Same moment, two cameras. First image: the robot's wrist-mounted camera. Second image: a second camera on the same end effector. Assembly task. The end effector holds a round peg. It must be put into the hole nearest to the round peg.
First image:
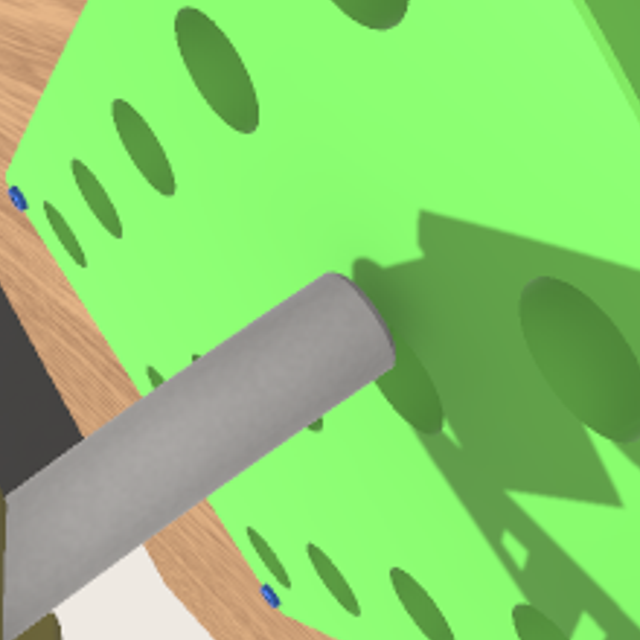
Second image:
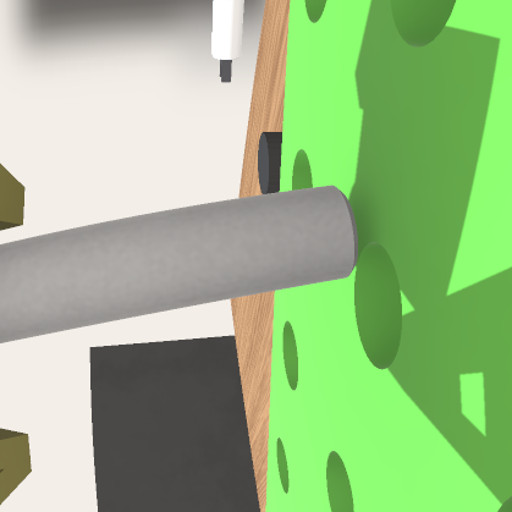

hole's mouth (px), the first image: (398, 375)
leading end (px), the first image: (365, 316)
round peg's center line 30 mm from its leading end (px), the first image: (84, 512)
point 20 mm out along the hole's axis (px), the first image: (223, 490)
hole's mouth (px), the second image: (375, 305)
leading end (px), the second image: (343, 230)
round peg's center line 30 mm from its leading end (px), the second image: (68, 279)
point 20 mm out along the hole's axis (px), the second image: (182, 321)
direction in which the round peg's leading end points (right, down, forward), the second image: [0.96, -0.19, 0.19]
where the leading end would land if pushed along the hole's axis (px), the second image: (360, 230)
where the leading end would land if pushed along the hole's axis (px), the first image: (382, 305)

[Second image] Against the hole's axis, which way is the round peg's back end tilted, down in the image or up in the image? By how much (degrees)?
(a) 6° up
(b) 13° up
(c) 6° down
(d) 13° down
c

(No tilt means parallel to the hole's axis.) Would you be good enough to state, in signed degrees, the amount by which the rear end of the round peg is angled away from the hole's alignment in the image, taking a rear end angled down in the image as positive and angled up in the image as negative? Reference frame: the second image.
+6°

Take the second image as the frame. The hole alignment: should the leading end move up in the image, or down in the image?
down

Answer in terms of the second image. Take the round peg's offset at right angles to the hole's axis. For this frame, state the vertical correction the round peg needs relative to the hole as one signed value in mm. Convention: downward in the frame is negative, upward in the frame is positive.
-8.2 mm

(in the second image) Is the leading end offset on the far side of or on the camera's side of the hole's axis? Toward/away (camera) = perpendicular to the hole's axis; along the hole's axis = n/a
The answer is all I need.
far side

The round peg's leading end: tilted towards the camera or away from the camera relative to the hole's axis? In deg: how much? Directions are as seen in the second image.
towards, 1°

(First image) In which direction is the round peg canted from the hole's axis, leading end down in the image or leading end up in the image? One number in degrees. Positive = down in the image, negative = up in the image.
-2
